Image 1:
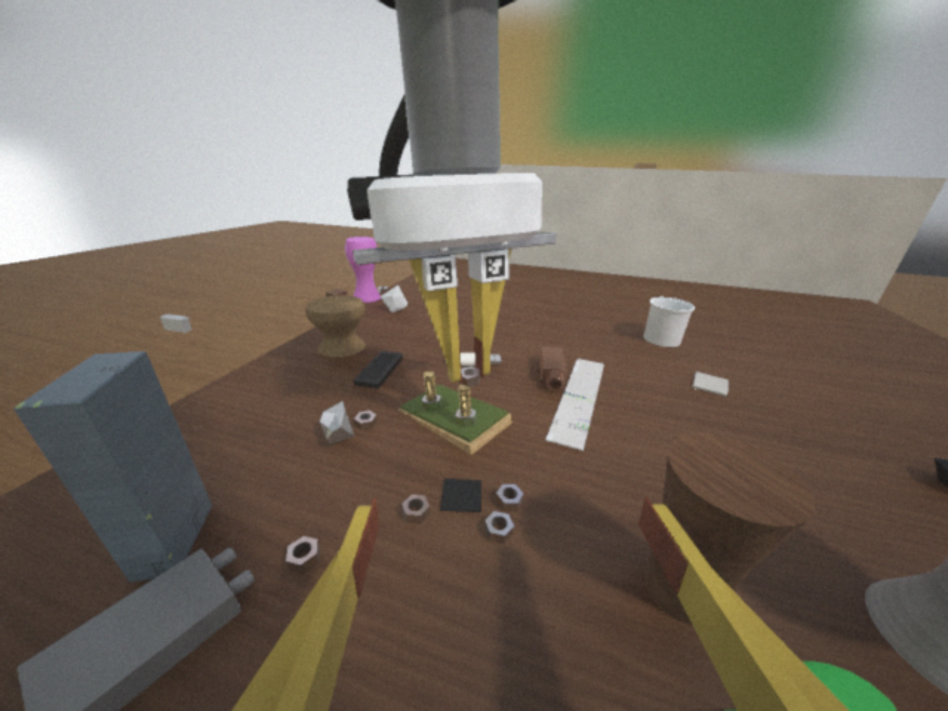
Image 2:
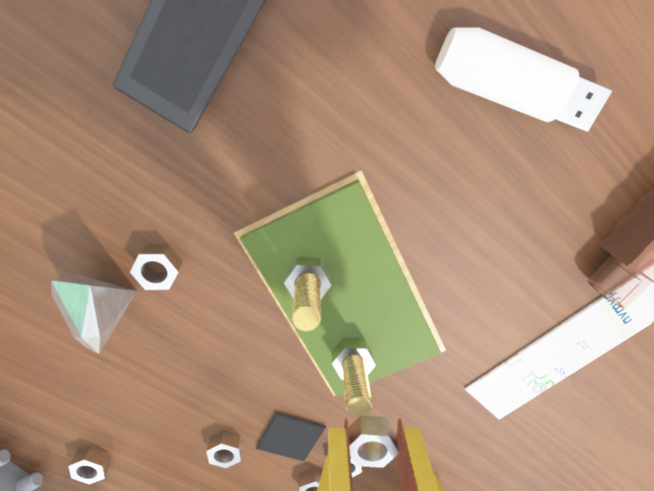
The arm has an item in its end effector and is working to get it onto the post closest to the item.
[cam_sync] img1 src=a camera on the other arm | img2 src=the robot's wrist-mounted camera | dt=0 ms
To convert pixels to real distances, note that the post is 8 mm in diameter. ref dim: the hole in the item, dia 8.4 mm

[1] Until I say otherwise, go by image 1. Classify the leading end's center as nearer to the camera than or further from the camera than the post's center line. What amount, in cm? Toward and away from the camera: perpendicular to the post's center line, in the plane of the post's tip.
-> nearer, 0.23 cm
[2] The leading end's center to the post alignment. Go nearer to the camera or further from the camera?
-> further
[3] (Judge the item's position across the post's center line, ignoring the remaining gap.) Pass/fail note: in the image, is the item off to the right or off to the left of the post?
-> Off to the right
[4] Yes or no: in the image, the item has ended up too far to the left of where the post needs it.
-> No
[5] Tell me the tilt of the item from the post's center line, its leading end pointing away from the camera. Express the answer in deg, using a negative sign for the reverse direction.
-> 6
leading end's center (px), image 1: x=469, y=381
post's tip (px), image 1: x=463, y=386
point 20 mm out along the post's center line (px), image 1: x=462, y=359
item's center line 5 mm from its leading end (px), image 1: x=469, y=374
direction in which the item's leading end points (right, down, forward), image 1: [0.05, 0.87, 0.50]
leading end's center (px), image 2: x=370, y=431
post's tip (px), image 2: x=359, y=408
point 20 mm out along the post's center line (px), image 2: x=365, y=463
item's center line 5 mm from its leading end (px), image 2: x=372, y=445
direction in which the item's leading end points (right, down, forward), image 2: [0.02, -0.47, 0.88]
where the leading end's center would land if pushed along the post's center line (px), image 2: x=369, y=417
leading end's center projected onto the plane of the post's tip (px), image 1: x=470, y=388
